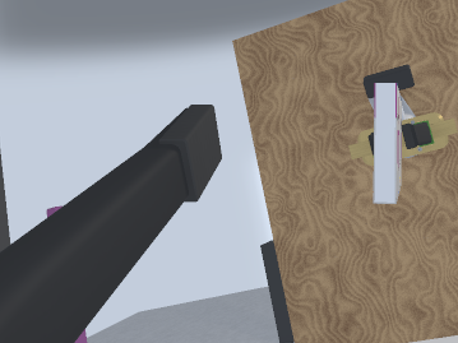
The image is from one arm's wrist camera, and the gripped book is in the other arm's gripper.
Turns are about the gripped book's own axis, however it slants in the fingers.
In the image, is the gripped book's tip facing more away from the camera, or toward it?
toward
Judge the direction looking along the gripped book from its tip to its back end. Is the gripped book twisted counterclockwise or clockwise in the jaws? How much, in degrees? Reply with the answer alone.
15.1° clockwise
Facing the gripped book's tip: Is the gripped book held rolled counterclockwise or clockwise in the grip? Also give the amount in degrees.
15.1° clockwise
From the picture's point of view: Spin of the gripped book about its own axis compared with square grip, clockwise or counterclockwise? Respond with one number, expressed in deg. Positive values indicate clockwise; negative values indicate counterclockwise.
+15.1
